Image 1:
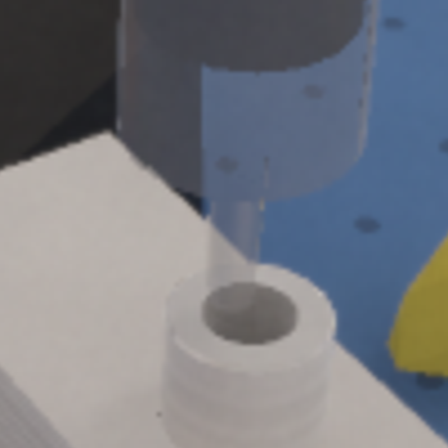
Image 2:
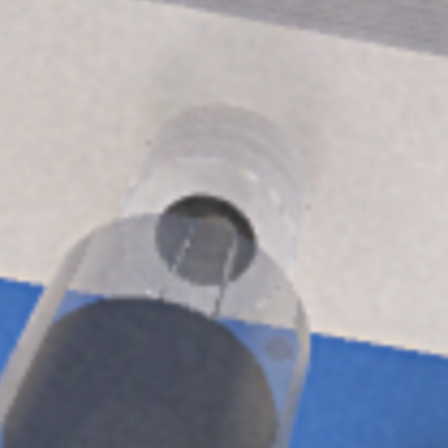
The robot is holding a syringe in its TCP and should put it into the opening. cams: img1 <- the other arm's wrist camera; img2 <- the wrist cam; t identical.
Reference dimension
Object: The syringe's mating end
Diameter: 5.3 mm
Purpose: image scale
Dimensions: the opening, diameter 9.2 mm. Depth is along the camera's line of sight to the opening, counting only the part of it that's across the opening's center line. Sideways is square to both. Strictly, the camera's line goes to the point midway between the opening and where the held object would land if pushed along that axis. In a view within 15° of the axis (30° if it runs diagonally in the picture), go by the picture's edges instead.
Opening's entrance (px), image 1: (249, 313)
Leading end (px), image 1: (231, 296)
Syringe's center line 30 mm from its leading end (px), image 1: (246, 33)
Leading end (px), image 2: (214, 236)
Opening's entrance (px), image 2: (206, 240)
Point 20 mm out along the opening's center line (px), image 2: (168, 340)
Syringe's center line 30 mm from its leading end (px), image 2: (155, 394)
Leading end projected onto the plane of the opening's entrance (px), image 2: (218, 227)
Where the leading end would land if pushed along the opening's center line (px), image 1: (230, 313)
